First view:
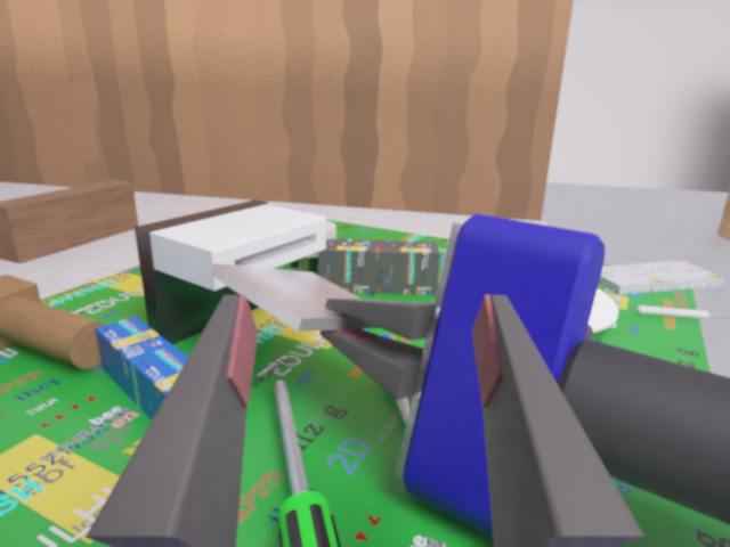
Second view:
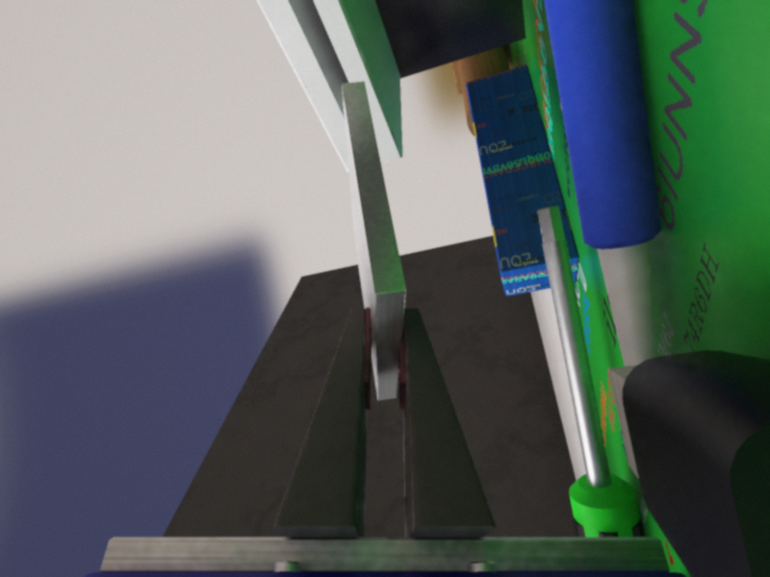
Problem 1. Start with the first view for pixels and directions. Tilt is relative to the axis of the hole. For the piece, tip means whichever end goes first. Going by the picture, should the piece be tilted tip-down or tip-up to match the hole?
tip-down
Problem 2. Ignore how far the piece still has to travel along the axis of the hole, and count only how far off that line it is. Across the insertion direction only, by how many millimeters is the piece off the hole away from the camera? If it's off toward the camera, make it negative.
-29.5 mm
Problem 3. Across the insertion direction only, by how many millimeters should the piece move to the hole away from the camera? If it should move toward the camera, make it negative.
+29.5 mm
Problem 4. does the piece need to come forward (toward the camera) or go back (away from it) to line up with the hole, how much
back, 29.5 mm
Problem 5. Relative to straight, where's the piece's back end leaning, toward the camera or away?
It's leaning toward the camera.
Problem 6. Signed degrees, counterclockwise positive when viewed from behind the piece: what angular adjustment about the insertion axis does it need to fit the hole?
+19
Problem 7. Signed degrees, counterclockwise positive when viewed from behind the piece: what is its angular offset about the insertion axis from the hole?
-19
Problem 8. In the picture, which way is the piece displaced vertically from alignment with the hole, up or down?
Down
